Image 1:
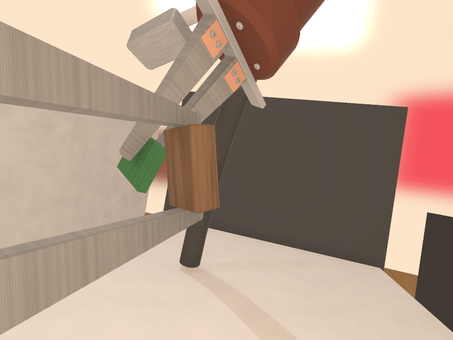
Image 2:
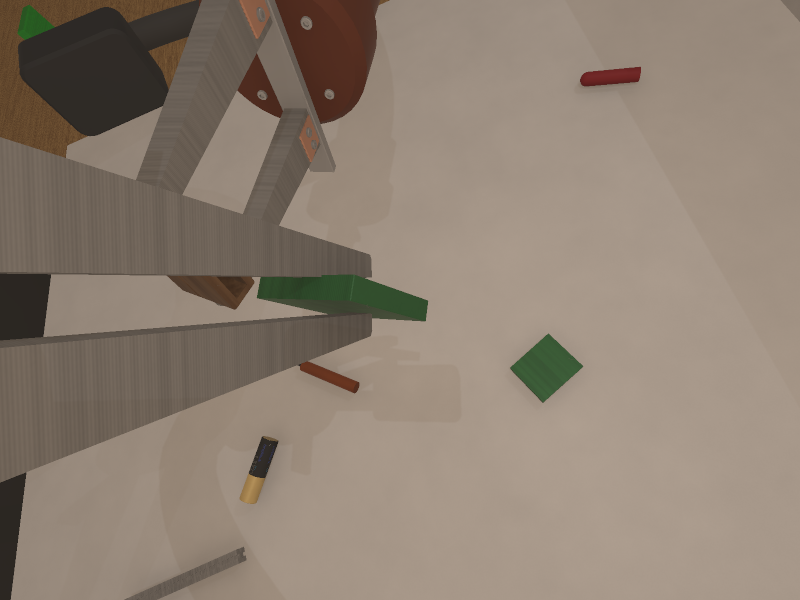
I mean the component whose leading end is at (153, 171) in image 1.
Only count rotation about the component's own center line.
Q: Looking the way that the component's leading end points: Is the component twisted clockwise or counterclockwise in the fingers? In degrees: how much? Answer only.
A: 13° clockwise
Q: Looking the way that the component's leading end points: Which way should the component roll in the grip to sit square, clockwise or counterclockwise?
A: Counterclockwise
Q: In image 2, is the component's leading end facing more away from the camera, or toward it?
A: Away
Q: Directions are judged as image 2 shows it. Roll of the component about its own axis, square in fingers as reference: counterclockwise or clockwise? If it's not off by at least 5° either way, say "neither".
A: Clockwise
